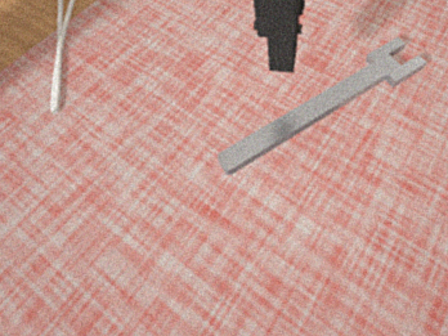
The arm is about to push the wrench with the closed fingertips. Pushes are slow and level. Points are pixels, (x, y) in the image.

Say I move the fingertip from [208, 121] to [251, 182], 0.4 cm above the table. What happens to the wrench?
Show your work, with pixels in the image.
In the image, it goes mostly down.
The center of mass is at [334, 98].
The push's line passes left of the center of mass.
Pushing down, left of the center of mass, turns it counterclockwise.
Answer: It slides, and turns counterclockwise by about 20° (seen from above).
